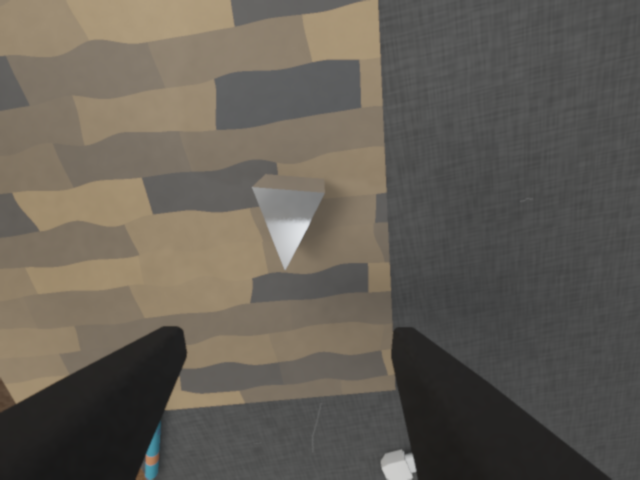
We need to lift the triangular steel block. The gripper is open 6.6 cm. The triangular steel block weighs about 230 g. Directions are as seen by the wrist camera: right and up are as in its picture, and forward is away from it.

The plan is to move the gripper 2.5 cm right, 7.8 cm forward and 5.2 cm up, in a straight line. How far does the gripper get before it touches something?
About 7.1 cm

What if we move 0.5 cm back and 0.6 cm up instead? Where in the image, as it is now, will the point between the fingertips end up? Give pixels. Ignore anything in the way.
(286, 328)

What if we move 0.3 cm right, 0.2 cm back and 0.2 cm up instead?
(298, 339)
